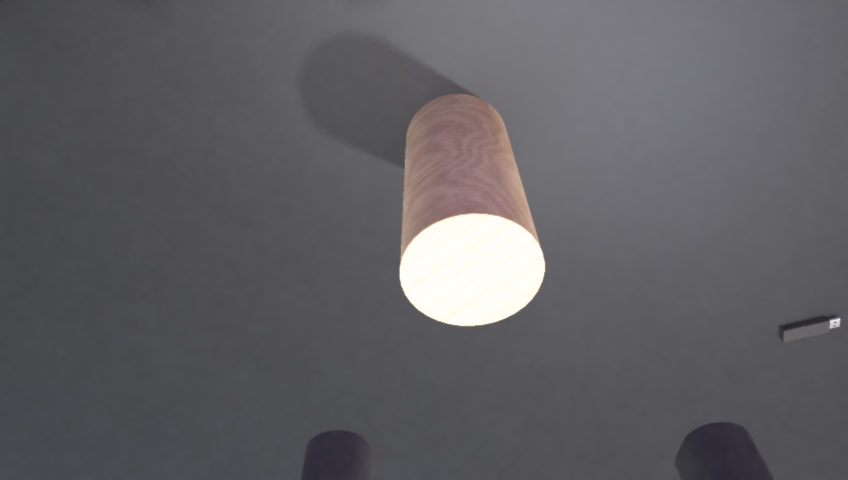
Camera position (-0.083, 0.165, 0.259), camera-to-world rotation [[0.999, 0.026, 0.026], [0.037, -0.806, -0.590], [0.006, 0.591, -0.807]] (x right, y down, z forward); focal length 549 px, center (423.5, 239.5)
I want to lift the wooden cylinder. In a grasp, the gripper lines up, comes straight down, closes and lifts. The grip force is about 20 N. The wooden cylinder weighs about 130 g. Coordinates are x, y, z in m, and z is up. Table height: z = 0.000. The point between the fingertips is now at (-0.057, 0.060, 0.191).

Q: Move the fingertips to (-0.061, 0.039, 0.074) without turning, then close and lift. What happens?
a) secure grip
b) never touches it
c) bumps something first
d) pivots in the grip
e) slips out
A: a

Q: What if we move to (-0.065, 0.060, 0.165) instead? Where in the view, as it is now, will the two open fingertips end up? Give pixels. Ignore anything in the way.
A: (350, 360) and (608, 355)

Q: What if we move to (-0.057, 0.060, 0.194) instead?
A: (372, 469) and (683, 463)

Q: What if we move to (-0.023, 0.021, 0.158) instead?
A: (495, 432) and (708, 427)
